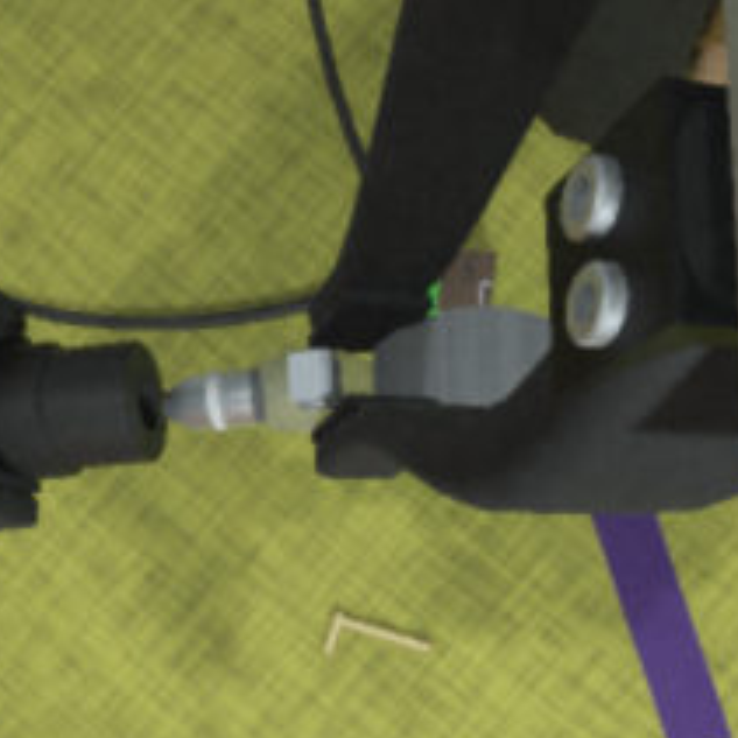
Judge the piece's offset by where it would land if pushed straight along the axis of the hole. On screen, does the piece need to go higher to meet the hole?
Yes
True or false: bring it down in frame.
False
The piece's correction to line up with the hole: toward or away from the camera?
Toward
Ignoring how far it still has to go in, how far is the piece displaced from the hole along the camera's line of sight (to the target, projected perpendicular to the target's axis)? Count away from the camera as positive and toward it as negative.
+3 mm
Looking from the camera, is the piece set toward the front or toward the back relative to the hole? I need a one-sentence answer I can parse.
It is set toward the back.
